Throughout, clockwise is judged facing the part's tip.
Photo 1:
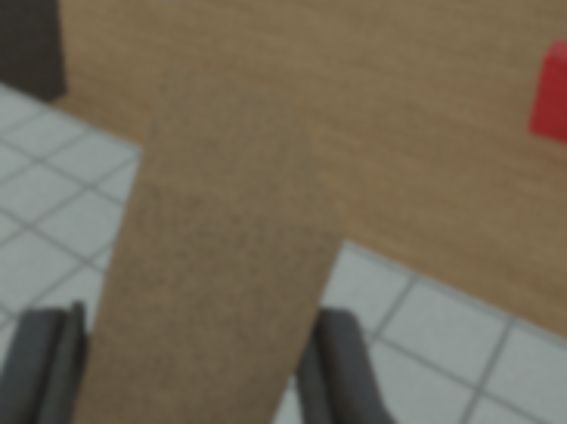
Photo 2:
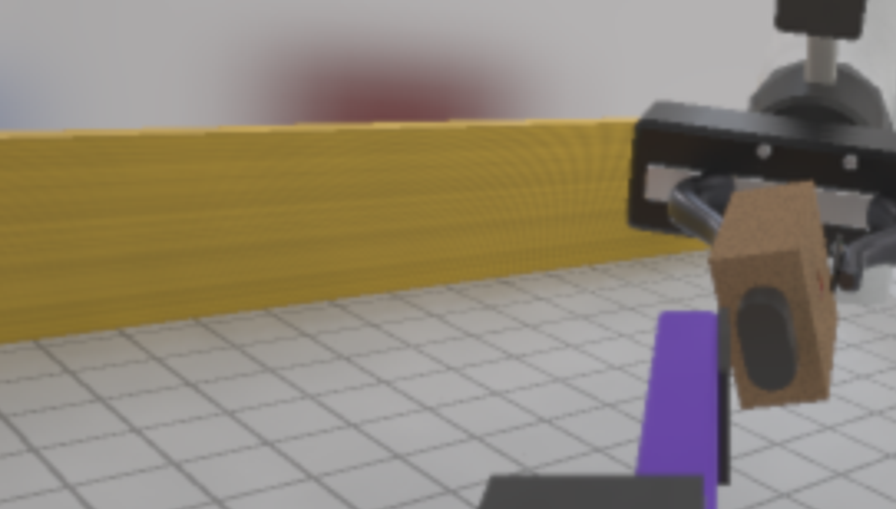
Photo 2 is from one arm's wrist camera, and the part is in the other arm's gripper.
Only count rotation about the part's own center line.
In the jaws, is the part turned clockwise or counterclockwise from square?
counterclockwise
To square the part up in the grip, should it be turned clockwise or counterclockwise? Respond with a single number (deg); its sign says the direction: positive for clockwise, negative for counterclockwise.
16.8
